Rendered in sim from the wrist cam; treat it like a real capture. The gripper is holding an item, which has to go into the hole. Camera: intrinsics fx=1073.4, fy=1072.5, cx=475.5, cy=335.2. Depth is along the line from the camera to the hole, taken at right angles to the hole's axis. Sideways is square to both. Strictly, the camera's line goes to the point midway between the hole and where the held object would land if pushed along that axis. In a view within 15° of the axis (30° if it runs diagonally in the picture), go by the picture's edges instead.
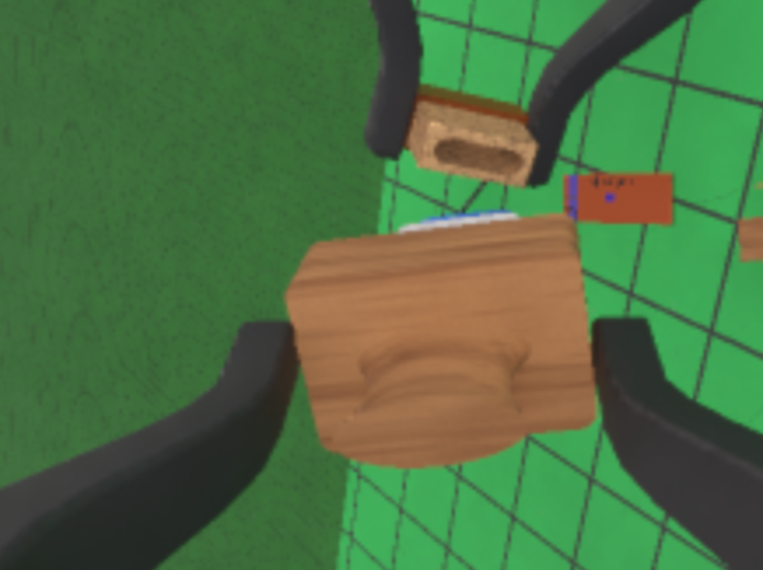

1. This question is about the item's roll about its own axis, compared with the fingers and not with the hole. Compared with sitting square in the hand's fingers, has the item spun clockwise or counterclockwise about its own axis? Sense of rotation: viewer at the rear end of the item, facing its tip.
counterclockwise

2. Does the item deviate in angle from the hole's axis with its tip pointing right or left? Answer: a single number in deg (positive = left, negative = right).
-11

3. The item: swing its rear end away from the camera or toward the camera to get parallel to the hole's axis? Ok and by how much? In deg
11° away

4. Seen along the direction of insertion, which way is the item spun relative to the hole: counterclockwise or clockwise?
It's spun counterclockwise.

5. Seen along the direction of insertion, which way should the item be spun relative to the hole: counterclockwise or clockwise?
It should be spun clockwise.
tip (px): (467, 225)
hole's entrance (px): (479, 157)
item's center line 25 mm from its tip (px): (458, 278)
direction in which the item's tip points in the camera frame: [0.05, -0.43, 0.90]
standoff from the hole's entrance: 26.9 mm
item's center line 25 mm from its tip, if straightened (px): (498, 287)
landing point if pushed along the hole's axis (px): (441, 172)
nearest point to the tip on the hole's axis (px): (509, 208)
